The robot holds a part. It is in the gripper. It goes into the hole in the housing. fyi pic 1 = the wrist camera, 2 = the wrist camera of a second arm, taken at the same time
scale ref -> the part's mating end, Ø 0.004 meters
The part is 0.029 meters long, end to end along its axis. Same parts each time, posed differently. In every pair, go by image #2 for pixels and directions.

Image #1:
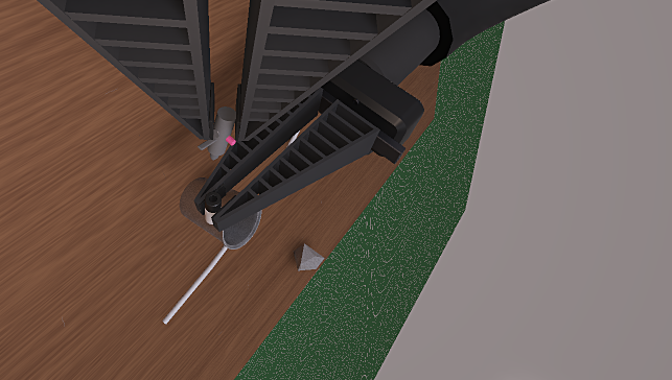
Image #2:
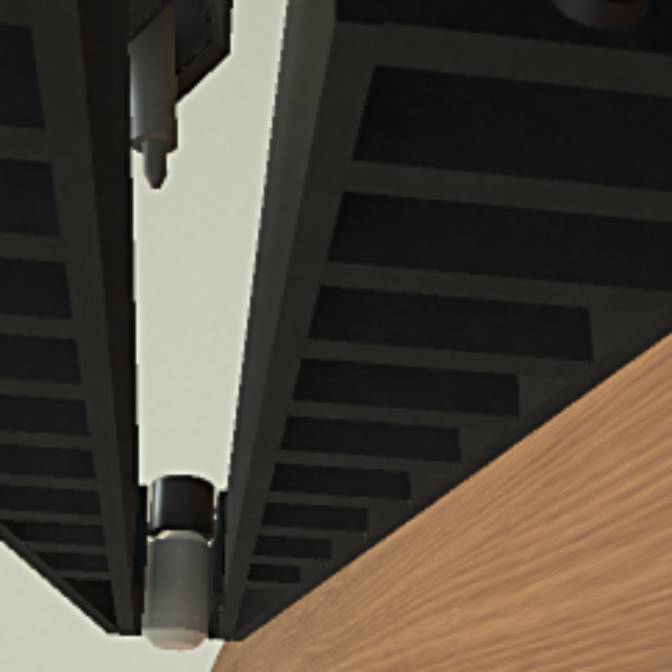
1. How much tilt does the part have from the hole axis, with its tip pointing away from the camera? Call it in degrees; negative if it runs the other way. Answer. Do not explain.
+10

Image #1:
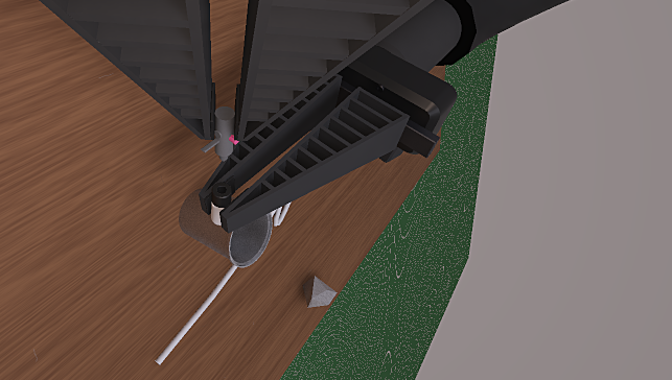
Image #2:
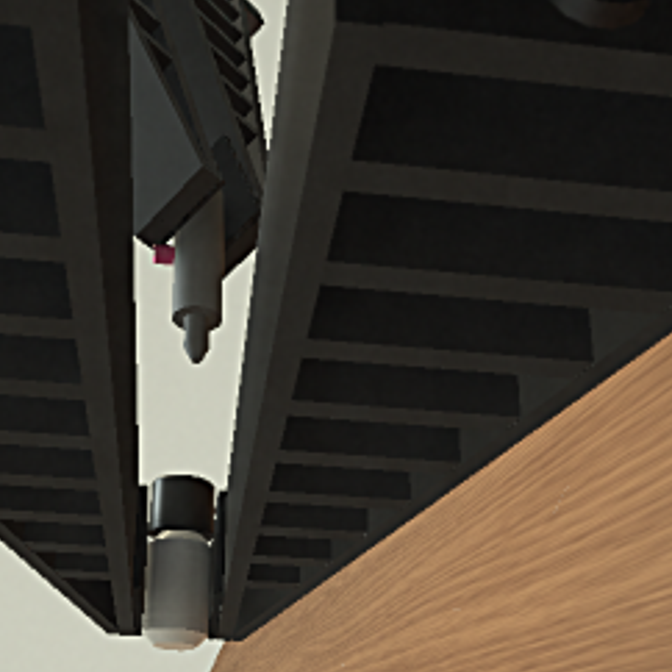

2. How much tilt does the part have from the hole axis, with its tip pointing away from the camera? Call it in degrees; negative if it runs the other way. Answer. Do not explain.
-3

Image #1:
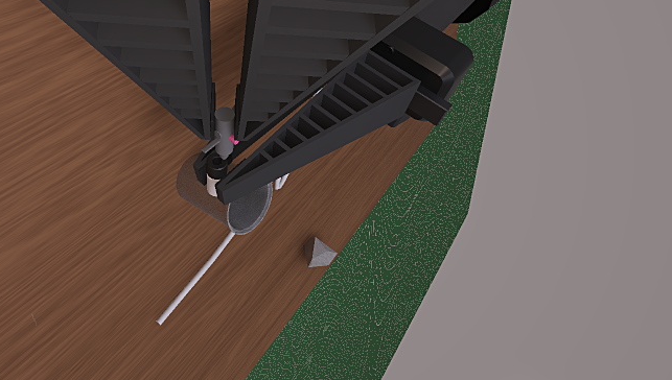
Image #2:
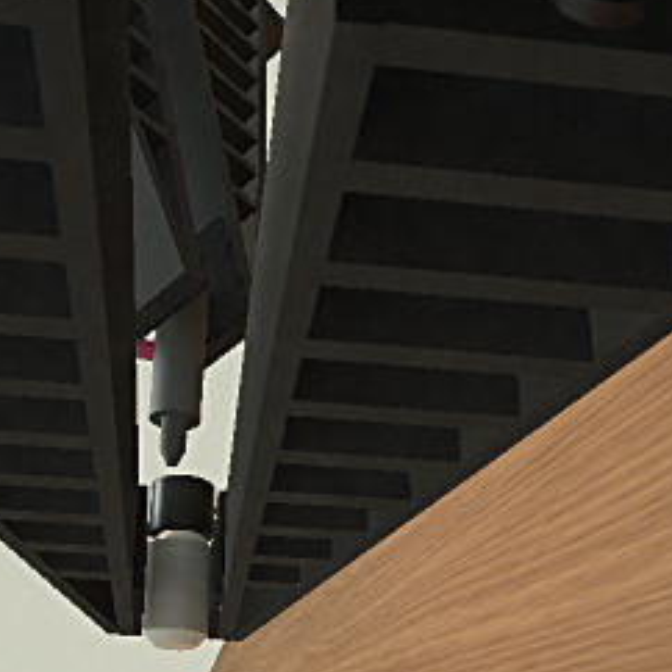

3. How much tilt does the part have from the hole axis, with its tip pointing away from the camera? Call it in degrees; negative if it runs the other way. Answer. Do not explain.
0

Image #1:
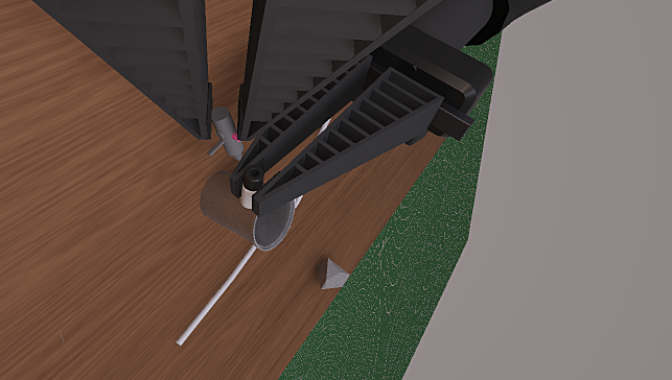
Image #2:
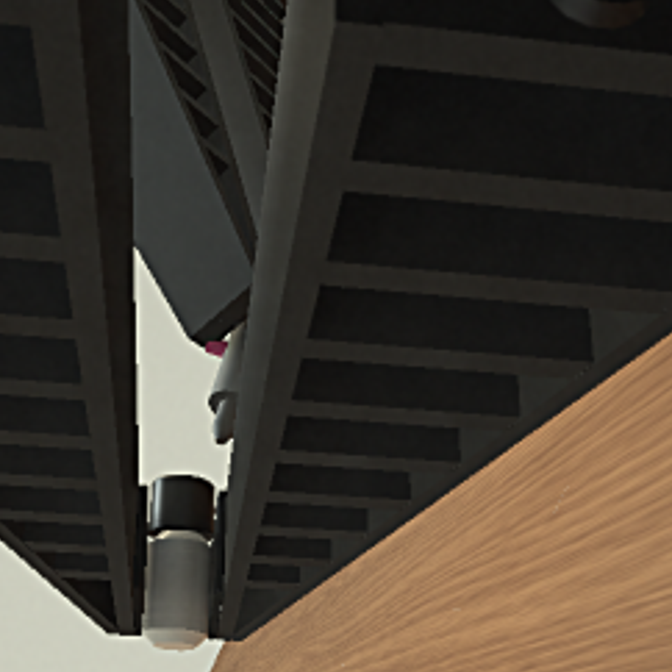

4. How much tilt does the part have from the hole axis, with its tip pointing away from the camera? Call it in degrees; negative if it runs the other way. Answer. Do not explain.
-14
